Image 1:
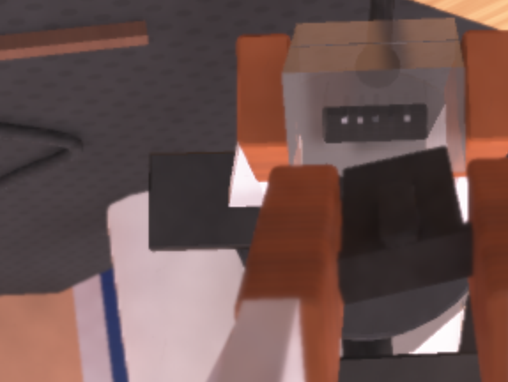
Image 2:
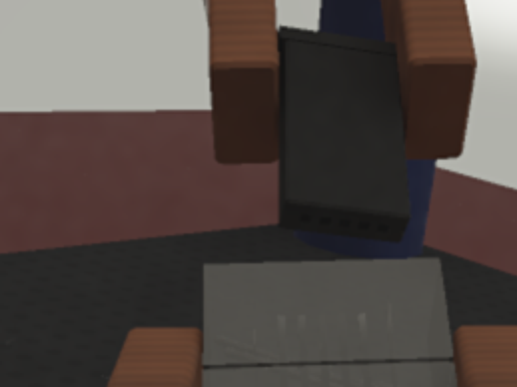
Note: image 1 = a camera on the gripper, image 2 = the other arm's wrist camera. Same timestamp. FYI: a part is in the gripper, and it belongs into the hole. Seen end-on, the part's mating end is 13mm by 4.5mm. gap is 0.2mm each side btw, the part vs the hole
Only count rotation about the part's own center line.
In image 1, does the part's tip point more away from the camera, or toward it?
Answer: away

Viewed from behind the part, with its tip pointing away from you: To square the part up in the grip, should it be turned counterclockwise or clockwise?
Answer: clockwise
